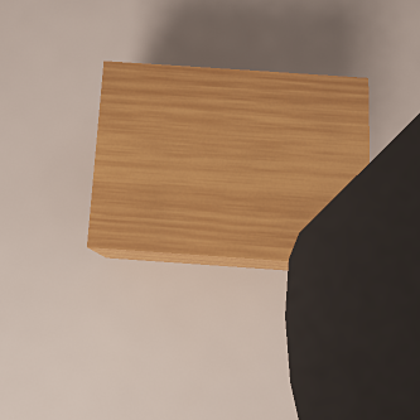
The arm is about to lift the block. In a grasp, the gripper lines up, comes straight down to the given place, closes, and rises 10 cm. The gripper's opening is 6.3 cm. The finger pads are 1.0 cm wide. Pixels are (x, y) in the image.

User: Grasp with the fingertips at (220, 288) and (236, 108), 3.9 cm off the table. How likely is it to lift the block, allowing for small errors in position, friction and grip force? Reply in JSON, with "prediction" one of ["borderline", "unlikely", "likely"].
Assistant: {"prediction": "borderline"}
